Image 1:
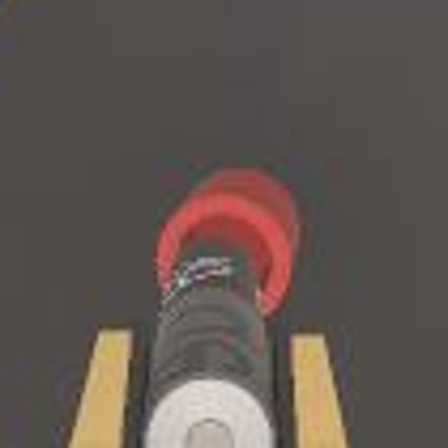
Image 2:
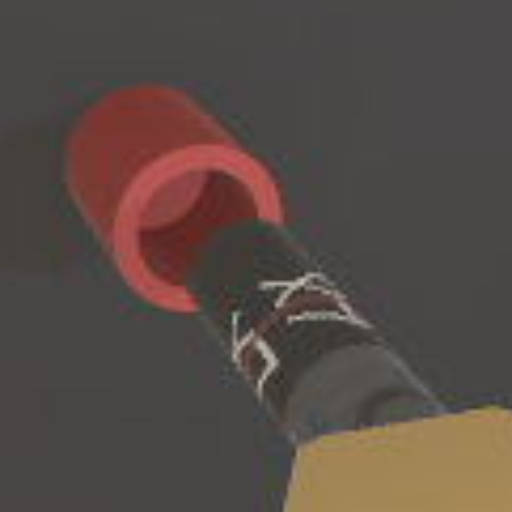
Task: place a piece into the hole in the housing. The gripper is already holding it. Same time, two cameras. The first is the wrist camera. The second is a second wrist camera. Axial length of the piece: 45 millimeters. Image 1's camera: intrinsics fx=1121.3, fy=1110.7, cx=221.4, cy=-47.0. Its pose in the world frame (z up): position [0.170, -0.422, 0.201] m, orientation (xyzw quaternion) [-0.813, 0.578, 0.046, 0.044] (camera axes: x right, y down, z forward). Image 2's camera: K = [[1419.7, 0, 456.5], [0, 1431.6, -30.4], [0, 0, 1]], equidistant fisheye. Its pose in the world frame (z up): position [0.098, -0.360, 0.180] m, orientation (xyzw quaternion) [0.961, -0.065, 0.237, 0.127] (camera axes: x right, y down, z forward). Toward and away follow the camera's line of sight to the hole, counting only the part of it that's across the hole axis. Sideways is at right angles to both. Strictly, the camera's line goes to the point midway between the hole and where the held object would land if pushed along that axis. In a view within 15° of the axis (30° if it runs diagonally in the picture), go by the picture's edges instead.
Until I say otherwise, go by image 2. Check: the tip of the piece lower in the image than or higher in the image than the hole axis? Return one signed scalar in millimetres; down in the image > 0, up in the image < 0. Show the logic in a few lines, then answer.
Tip at [239, 268], hole at [198, 229]
Gap along the axis ≈ 10.0 mm
Pushed straight in, it lands at [203, 226]
Its miss has a component of 2.0 px up in the image
Scale that way ≈ 9.73 px/mm
Offset = 2.0 / 9.73 = 0.2 mm
Final answer: -0.2

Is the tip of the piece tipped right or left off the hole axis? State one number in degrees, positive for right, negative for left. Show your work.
Tip at [239, 268]
20 mm back along its center line: [340, 394]
If it were straight, that would be at [329, 371]
The difference has a component of 10.7 px right
At about 12.23 px/mm, that's 10.7 / 12.23 = 0.9 mm
Its back end leans asin(0.9 / 20) = 3° that way, so its tip points left
Final answer: -3

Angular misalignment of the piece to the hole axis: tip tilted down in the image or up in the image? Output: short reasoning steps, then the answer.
Tip at [239, 268]
20 mm back along its center line: [340, 394]
If it were straight, that would be at [329, 371]
The difference has a component of 26.9 px down in the image
At about 11.16 px/mm, that's 26.9 / 11.16 = 2.4 mm
Its back end leans asin(2.4 / 20) = 7° that way, so its tip points up in the image
Final answer: up

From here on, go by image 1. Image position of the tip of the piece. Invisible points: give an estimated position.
[212, 280]

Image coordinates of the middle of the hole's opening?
[223, 262]

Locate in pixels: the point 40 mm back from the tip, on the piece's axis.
[209, 420]

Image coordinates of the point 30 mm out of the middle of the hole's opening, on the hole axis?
[185, 340]

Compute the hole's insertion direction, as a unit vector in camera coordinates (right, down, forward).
[0.13, 0.02, 0.99]

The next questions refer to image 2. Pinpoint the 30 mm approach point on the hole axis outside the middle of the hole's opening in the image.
[323, 374]

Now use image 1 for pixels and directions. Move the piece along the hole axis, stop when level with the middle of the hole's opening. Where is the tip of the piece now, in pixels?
[223, 258]
